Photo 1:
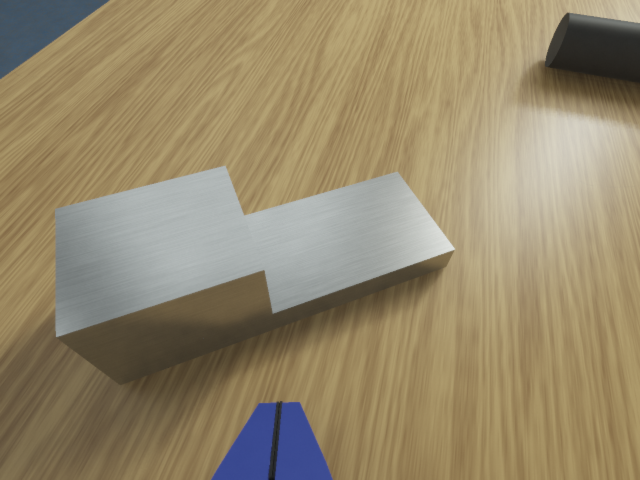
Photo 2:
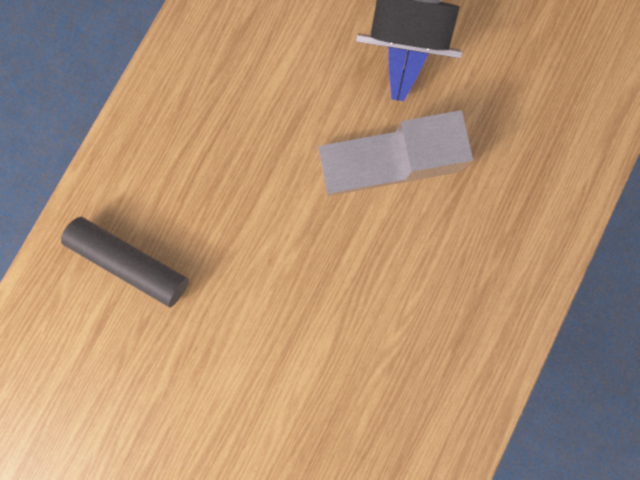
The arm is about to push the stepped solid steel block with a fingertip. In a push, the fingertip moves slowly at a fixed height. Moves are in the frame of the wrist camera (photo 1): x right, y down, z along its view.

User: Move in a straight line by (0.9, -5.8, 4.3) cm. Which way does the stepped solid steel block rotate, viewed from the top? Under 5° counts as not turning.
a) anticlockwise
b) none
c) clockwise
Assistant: a
